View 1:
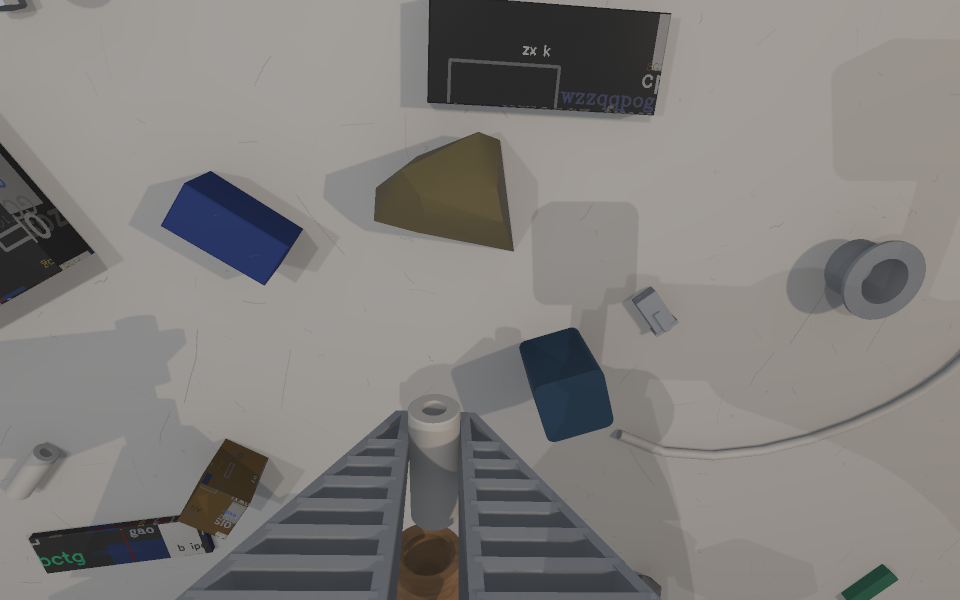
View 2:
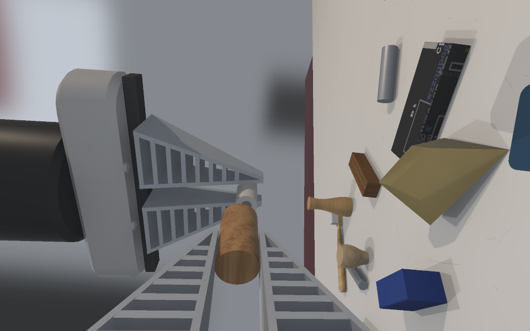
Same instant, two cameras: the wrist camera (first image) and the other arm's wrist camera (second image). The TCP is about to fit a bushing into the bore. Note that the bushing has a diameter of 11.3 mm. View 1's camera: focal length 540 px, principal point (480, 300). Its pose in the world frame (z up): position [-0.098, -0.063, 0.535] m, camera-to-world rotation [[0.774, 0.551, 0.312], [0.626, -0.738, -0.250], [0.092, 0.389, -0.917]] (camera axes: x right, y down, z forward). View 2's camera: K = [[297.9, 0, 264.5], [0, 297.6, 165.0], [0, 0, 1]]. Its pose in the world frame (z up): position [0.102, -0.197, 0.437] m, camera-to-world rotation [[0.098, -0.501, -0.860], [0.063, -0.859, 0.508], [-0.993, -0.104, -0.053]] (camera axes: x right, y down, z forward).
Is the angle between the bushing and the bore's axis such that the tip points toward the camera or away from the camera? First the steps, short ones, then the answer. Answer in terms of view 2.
Tip at (246, 205)
20 mm back along its center line: (247, 187)
If it were straight, that would be at (246, 186)
The difference has a component of 1.3 px away from the camera
At about 1.55 px/mm, that's 1.3 / 1.55 = 0.8 mm
Its tail end leans asin(0.8 / 20) = 2° that way, so its tip points toward the camera
So: toward

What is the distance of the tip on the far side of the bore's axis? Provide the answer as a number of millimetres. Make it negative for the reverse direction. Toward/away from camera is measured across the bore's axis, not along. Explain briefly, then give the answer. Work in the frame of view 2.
View 2: tip at (246, 205), bore at (239, 218)
View 1: tip at (434, 511), bore at (427, 551)
Let g be the gap along the axis, d the offset away from view 2's camera, and s the offset to the right in view 2
s ≈ 3.1 mm
In view 2 it looks 6.7 mm out along the axis: 0.57 g - 0.82 d + 0.02 s = 6.7
In view 1 it looks 1.4 mm across the axis (right is positive): -1.0 d + 0.02 s = 1.4
Solving: g = 9.7 mm, d = -1.3 mm
So: -1.3

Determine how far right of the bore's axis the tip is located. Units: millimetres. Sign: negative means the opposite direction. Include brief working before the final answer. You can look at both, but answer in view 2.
Tip at (246, 205), bore at (239, 218)
Gap along the axis ≈ 9.7 mm
Pushed straight in, it lands at (246, 216)
Its miss has a component of 6.6 px right
Scale that way ≈ 2.11 px/mm
Offset = 6.6 / 2.11 = 3.1 mm
So: 3.1
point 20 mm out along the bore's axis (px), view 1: (430, 488)
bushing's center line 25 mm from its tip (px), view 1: (434, 425)
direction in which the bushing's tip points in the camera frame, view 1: [-0.03, 0.91, 0.41]
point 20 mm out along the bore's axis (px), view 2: (240, 197)
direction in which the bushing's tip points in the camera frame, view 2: [0.03, 0.38, -0.92]
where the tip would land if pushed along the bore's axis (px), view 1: (433, 540)

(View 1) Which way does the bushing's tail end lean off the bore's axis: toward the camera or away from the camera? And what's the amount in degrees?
away, 1°

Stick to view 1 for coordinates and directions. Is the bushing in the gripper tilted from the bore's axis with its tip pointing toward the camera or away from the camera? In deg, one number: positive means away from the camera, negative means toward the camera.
-1
